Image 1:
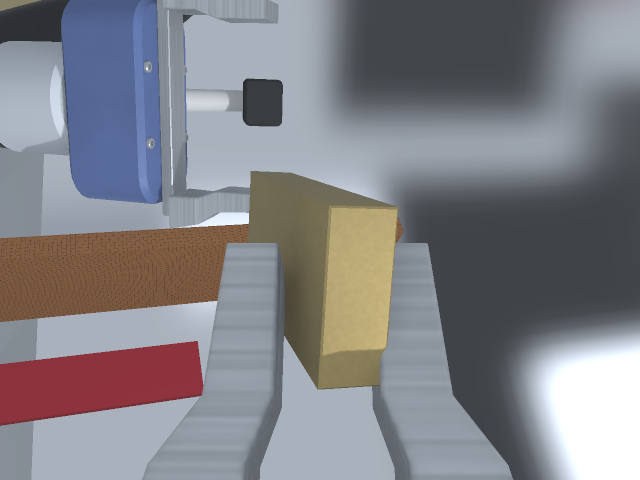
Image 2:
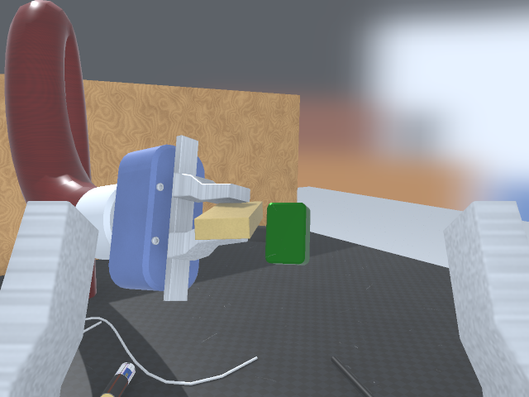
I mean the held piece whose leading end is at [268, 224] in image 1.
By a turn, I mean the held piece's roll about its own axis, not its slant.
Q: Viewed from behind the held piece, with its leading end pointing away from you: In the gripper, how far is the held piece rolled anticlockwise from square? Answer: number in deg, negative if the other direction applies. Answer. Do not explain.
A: -4
